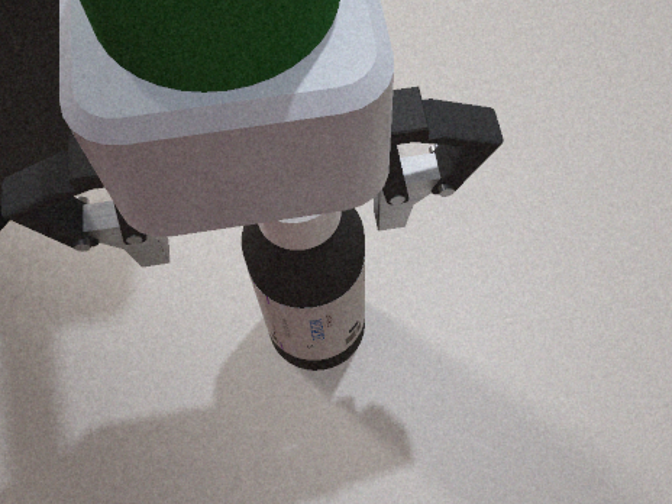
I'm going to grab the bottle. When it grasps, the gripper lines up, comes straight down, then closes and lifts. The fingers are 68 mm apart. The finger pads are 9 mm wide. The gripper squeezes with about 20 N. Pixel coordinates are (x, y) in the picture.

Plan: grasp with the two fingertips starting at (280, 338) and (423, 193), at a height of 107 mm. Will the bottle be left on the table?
Yes.
